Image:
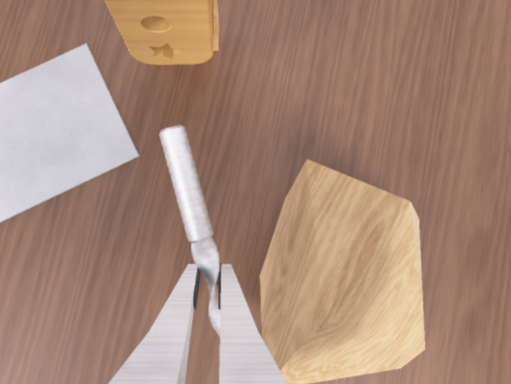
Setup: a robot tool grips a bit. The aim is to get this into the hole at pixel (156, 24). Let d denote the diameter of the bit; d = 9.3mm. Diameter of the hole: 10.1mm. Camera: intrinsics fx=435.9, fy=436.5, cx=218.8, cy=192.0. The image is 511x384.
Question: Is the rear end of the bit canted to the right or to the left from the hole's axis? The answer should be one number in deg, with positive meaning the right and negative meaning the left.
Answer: 17

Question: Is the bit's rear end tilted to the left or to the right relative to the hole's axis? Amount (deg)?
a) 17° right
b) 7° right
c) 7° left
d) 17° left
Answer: a

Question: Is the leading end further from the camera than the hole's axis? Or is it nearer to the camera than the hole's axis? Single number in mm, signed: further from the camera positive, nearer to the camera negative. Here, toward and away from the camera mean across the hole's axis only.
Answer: 5.3

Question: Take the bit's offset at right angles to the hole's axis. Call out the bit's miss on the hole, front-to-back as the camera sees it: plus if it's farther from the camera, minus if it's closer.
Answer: +5.3 mm

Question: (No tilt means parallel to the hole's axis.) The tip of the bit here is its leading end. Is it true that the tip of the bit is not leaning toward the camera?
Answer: No

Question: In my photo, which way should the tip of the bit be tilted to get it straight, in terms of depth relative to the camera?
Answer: Away from the camera

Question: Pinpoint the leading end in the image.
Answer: (171, 128)

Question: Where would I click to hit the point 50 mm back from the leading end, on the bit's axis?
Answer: (208, 264)

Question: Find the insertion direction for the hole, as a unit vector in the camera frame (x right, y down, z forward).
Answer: [0.00, -0.99, 0.15]

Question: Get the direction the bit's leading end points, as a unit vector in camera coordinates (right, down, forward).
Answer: [-0.26, -0.96, -0.06]

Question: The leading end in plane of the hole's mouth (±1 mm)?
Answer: No

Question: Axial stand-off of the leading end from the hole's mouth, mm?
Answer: 35.8 mm

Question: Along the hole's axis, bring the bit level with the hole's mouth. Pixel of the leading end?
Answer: (173, 33)

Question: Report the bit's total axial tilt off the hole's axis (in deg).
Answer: 19°
